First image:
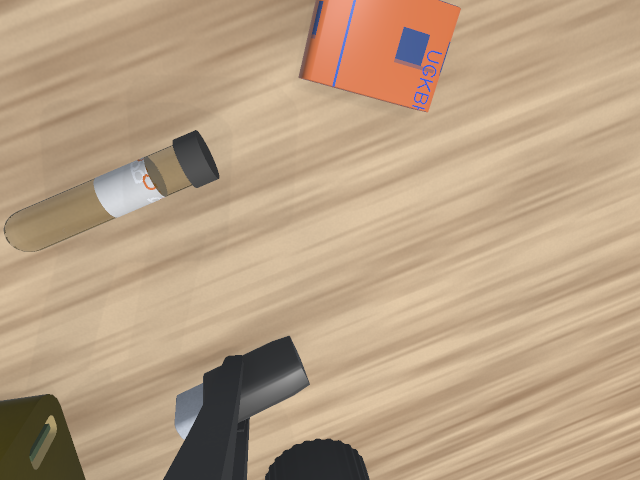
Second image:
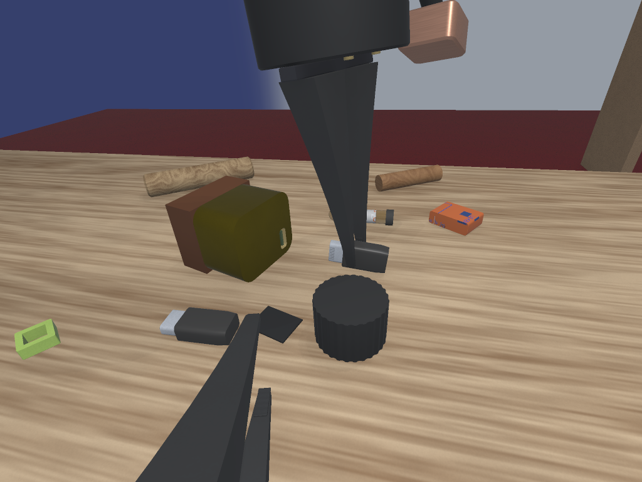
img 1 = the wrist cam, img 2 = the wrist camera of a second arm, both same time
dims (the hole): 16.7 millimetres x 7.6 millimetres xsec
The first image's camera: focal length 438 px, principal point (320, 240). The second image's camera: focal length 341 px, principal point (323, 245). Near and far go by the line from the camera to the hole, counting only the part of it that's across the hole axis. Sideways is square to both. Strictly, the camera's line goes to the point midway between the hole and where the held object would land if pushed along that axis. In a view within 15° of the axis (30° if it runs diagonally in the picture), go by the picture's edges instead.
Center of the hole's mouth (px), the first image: (44, 441)
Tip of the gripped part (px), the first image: (180, 416)
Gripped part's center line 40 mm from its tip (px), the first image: (296, 360)
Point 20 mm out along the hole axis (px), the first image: (112, 430)
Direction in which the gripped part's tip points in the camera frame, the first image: [-0.91, 0.41, -0.11]
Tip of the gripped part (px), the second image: (329, 250)
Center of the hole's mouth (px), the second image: (283, 238)
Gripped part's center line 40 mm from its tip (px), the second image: (385, 259)
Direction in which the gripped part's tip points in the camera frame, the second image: [-0.97, -0.17, 0.15]
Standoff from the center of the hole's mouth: 40.6 mm
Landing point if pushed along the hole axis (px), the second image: (284, 237)
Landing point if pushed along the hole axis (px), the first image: (42, 438)

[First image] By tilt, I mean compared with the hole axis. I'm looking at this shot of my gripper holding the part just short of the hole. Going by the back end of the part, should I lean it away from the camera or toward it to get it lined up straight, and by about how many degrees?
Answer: Away from the camera, 7°

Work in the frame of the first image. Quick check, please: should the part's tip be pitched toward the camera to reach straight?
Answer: Yes

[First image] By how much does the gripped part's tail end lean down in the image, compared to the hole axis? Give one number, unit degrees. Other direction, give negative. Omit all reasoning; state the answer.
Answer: -17

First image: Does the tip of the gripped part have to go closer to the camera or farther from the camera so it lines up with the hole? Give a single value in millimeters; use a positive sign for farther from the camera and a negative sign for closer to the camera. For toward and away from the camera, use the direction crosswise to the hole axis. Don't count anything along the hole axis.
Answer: 0.8

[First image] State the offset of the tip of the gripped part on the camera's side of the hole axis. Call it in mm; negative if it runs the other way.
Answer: 0.8
